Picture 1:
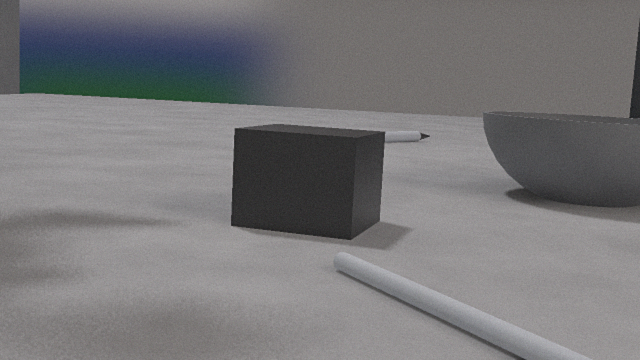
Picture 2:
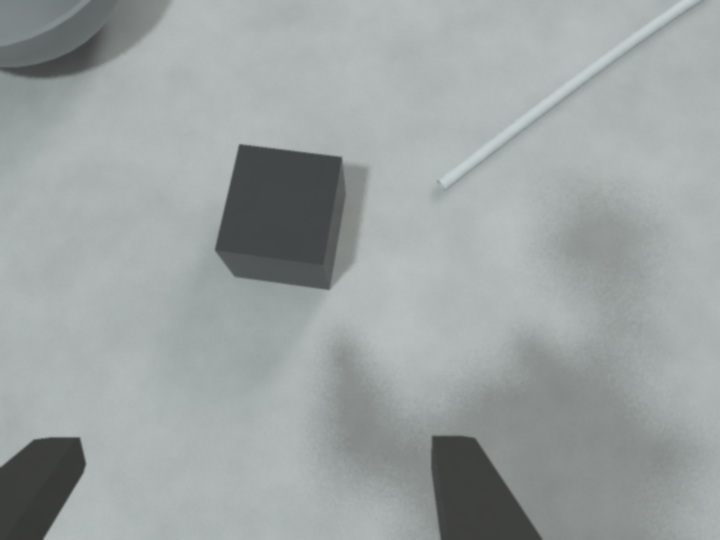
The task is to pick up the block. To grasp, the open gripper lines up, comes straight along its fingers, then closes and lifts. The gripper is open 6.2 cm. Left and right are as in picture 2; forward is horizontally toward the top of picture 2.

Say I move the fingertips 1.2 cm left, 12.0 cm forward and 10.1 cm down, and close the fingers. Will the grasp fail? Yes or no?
Yes

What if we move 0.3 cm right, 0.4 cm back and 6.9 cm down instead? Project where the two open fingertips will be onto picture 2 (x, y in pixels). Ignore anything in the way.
(201, 468) and (419, 467)

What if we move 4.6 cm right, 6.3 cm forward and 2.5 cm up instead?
(337, 60) and (707, 55)
